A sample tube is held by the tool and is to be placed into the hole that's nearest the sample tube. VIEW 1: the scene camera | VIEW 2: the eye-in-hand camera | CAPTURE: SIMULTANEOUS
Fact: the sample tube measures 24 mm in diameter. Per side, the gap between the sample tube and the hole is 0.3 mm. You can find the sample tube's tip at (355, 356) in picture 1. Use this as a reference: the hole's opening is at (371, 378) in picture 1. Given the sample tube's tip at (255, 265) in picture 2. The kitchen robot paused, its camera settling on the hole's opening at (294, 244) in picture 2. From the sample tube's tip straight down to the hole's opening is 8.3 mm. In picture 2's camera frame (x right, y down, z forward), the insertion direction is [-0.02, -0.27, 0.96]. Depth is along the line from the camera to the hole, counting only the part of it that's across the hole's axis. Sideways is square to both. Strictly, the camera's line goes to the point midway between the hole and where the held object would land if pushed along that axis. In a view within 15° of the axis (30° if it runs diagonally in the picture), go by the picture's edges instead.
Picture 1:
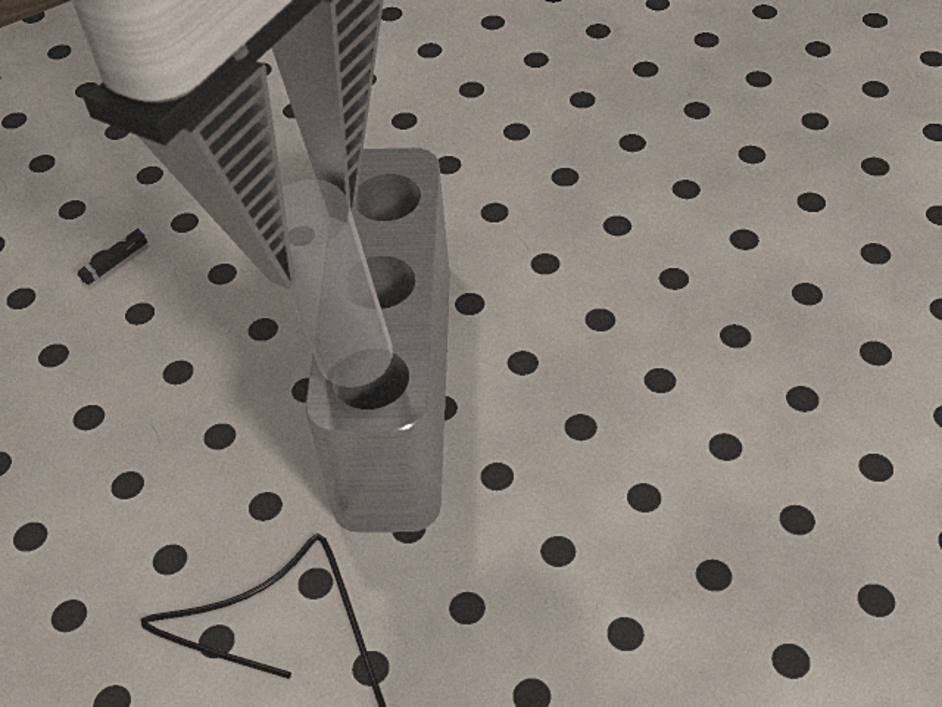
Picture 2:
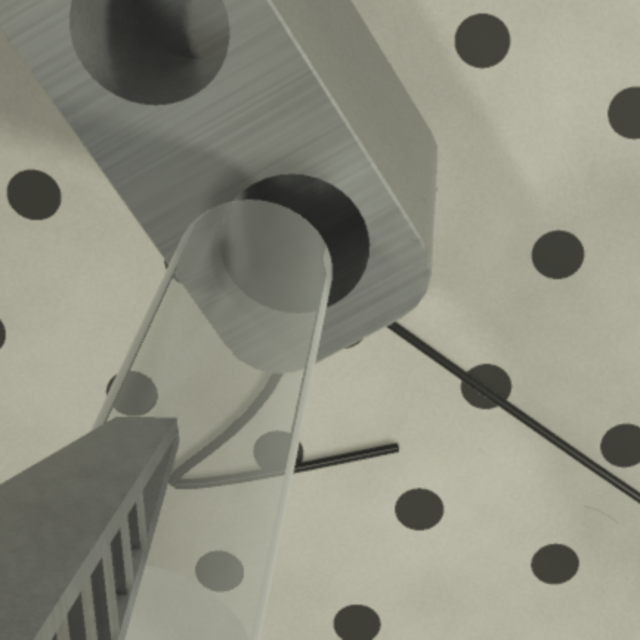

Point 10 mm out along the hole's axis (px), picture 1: (367, 358)
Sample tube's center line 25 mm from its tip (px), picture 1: (339, 311)
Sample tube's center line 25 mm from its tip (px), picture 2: (223, 362)
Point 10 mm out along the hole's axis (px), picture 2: (285, 270)
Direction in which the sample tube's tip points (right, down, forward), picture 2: [-0.02, -0.39, 0.92]
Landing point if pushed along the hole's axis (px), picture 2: (264, 244)
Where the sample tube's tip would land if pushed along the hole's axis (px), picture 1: (358, 372)

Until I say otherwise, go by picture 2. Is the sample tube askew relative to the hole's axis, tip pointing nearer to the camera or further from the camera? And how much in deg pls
6° nearer

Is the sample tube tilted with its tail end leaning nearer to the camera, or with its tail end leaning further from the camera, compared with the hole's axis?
Further

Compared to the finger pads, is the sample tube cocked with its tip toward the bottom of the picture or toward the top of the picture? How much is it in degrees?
7° up

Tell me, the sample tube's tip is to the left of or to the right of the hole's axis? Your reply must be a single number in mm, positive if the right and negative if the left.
-4.5

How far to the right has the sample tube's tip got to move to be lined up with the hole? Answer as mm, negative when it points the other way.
+4.5

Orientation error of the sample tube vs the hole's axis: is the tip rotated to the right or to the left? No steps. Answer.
Left

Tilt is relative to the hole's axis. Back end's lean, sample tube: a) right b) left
a

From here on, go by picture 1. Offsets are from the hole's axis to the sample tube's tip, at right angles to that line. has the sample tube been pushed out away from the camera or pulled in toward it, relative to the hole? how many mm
pushed out away from the camera, 3.4 mm

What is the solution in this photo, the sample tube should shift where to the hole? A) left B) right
B

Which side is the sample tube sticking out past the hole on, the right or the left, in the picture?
left
